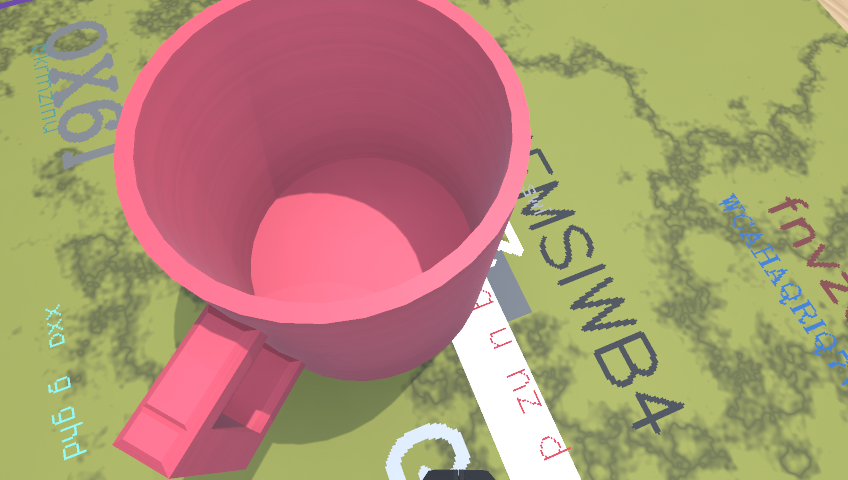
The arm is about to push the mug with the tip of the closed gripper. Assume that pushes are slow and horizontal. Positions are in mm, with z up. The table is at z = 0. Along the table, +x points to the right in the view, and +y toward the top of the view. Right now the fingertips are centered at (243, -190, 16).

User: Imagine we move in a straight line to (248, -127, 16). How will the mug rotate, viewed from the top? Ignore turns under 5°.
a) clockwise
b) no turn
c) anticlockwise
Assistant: c

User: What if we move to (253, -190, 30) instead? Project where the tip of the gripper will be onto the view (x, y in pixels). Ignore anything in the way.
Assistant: (509, 477)

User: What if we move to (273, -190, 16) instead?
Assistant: (580, 477)

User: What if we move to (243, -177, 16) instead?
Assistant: (456, 420)
